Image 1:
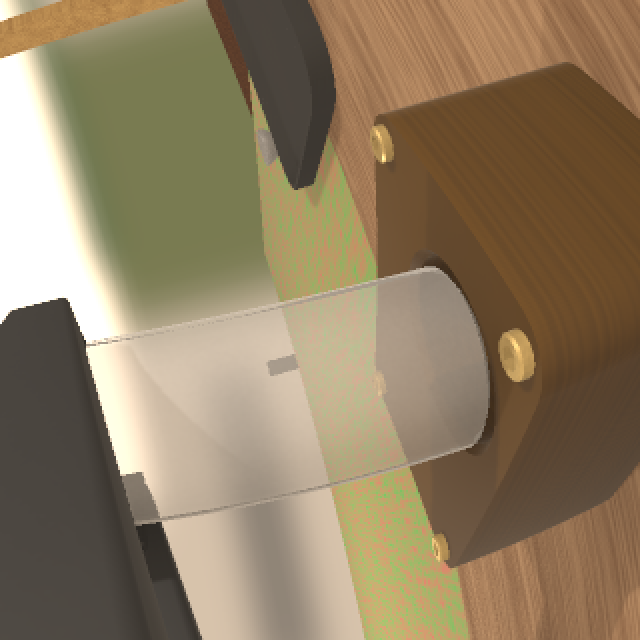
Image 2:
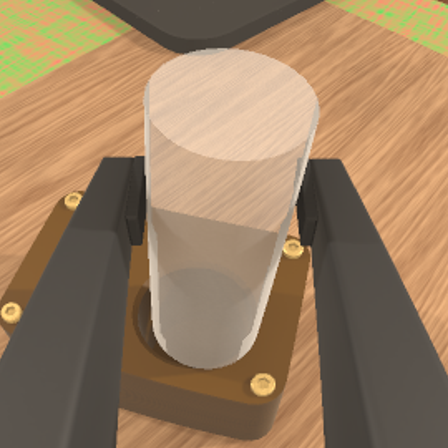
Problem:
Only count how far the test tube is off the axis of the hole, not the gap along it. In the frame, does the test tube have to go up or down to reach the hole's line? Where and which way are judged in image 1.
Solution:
It has to go up in the frame.
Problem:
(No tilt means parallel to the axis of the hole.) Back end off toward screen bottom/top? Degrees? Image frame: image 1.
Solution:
Toward screen top, 2.9°
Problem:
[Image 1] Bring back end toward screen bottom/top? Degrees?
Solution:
Toward screen bottom, 2.9°
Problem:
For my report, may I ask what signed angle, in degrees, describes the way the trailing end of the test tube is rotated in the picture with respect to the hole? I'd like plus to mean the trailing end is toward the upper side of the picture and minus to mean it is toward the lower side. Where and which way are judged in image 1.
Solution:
+2.9°
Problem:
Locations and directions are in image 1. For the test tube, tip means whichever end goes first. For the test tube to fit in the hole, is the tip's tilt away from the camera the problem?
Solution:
Yes
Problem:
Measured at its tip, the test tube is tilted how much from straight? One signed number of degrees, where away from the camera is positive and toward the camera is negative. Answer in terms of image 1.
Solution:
+3.1°
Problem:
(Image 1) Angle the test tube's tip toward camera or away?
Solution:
toward
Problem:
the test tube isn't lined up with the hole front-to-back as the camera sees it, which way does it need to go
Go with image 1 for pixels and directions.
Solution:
back, away from the camera
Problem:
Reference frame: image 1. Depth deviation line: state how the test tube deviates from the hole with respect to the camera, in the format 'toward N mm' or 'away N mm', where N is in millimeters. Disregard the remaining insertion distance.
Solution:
toward 4.8 mm
